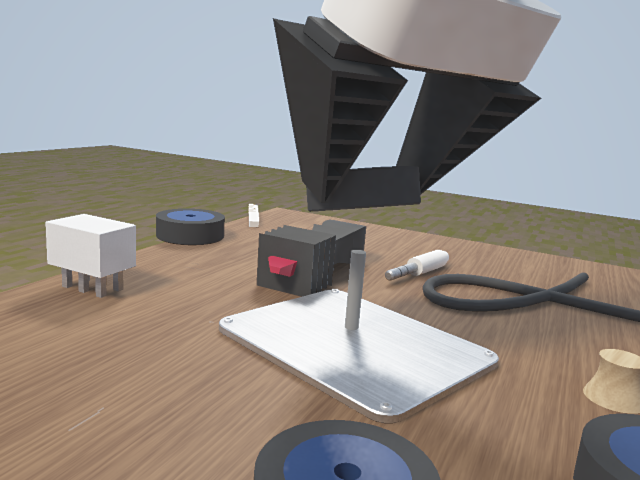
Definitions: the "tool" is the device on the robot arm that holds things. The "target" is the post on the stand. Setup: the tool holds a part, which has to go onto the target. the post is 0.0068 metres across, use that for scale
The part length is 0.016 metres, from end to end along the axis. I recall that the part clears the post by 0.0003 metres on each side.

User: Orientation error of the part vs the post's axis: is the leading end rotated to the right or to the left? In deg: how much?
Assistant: Right, 9 deg

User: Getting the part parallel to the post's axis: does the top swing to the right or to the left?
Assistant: Right

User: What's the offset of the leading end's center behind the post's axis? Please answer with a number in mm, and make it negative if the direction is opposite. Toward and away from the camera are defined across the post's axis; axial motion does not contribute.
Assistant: -9

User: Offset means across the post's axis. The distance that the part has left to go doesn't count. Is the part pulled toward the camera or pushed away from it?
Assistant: pulled

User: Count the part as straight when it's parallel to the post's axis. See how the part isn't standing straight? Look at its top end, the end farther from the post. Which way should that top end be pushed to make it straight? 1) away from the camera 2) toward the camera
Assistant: 2
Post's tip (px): (358, 251)
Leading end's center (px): (364, 208)
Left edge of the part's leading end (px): (308, 211)
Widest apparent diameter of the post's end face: 15 px
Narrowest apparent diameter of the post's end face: 4 px
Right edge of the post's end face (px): (366, 252)
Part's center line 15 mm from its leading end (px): (361, 173)
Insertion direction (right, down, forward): [-0.07, 0.96, 0.25]
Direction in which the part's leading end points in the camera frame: [0.07, 1.00, 0.05]
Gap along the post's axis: 22 mm
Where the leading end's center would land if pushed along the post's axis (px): (359, 257)
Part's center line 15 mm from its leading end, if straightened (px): (367, 173)
